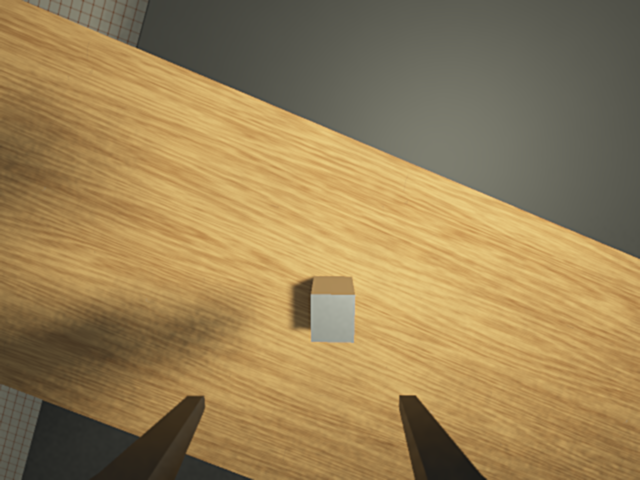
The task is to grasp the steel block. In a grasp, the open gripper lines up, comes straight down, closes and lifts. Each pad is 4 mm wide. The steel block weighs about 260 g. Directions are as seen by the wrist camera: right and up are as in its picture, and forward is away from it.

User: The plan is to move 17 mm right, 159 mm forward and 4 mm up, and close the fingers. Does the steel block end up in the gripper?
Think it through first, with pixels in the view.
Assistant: Open fingertips: [296, 303] and [380, 302]
Their height above the table: 22 mm
Way in: clear.
The fingers overlap it by 20 mm from their tips.
Width at the pads: 26 mm
Once gripped, the pads press on it head-on.
Weight: about 260 g
Center of mass: [332, 307], 3 mm horizontally from the middle of where it's gripped
The pads can hold that.
Answer: Yes
